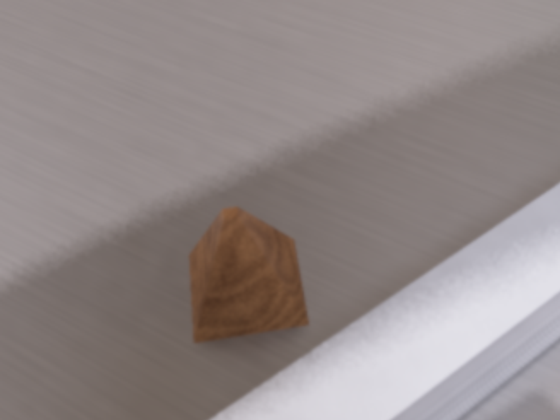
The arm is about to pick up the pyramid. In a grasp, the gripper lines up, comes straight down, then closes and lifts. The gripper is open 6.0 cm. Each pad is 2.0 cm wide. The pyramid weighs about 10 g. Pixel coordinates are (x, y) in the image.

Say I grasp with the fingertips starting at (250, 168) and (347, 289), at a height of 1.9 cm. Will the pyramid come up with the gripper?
No.
